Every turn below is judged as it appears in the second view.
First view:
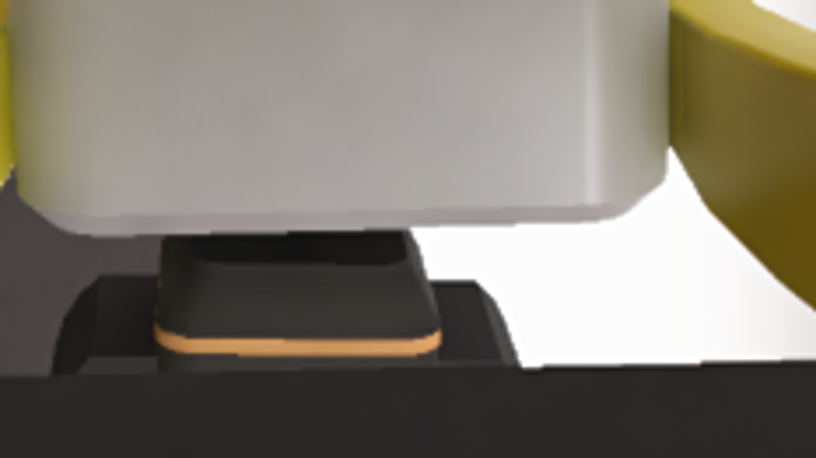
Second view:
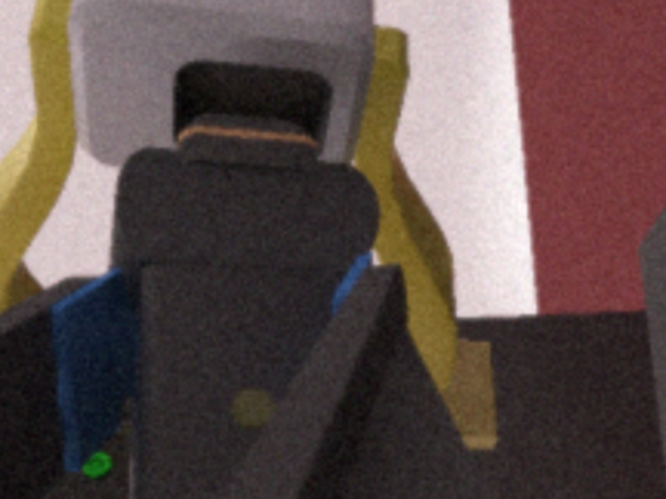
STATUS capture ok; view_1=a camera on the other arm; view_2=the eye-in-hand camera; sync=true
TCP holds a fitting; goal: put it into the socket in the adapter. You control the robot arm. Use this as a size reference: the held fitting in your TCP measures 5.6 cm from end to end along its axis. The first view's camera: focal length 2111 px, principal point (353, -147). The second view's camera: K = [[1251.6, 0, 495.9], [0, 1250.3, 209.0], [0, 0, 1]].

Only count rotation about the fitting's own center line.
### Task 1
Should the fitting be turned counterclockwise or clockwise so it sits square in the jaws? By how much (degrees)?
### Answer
19° counterclockwise

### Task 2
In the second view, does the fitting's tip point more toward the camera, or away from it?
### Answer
Away
